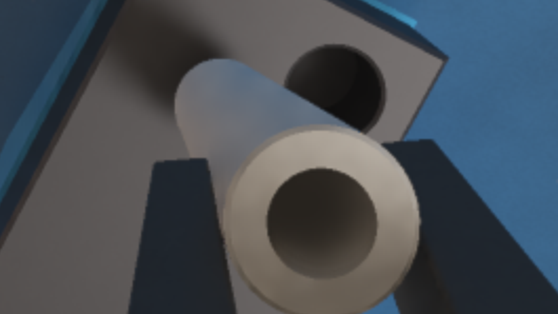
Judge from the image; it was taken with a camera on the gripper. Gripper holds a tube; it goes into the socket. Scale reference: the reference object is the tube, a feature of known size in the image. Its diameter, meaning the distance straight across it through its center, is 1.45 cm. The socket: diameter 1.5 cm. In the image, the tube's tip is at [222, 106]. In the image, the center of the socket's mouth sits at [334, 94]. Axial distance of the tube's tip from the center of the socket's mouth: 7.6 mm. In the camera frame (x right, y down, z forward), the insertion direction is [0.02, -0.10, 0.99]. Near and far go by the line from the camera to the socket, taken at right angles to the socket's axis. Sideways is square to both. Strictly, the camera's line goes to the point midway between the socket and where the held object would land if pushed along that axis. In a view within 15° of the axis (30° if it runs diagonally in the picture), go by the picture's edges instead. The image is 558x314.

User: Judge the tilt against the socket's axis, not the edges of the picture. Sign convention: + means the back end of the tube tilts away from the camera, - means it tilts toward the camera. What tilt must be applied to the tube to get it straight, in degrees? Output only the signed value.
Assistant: +9.0
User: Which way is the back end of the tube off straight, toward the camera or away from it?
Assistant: Toward the camera, by 9.0°.
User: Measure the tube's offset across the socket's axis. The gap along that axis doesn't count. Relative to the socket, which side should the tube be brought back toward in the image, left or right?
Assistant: Right
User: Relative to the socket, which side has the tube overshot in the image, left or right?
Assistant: Left
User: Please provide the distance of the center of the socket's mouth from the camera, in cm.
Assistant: 22.7 cm
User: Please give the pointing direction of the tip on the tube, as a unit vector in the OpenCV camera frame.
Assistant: [0.05, 0.06, 1.00]
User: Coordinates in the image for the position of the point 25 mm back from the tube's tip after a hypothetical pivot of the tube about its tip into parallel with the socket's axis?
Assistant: [239, 151]
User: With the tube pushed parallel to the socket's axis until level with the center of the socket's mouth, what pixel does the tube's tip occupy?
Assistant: [217, 94]
